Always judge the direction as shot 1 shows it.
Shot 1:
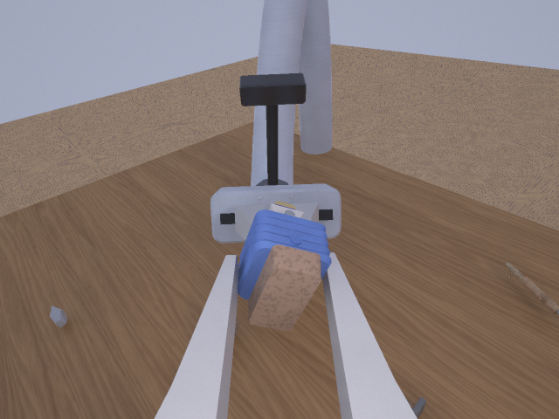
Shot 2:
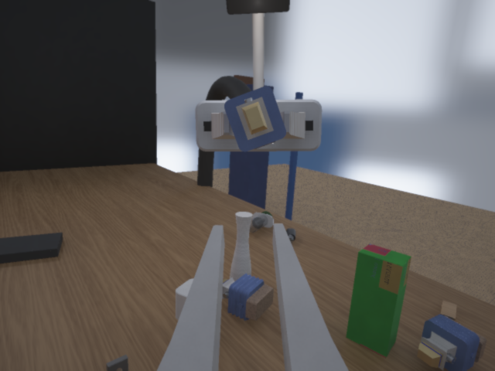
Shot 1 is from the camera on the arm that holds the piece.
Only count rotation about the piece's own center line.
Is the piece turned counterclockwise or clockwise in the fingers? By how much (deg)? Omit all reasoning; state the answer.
19.7 degrees clockwise

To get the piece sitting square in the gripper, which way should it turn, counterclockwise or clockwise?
Counterclockwise
